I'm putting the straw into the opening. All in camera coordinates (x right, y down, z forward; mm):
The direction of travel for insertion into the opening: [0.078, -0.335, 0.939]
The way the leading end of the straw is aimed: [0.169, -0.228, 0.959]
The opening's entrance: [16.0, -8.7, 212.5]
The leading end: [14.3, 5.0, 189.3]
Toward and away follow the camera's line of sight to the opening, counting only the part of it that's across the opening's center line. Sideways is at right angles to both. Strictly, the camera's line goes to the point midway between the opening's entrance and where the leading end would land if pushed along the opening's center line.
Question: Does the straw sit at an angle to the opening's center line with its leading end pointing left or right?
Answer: Right
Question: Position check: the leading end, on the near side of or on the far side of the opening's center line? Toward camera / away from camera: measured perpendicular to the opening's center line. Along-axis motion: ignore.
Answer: Far side
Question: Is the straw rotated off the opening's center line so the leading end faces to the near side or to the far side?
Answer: Far side
